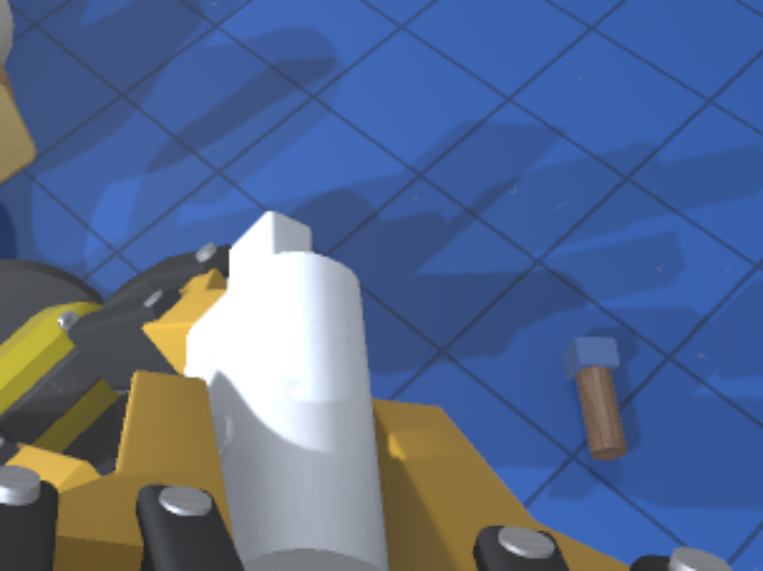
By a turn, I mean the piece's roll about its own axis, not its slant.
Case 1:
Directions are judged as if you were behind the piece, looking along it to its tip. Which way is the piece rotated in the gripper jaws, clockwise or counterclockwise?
Clockwise
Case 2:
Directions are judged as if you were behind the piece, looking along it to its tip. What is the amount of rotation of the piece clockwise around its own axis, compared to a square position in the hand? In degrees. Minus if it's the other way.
+23
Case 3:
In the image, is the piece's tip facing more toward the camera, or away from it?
Away
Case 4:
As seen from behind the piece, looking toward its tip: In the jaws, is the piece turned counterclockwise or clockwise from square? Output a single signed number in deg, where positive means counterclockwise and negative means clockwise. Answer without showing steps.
-23
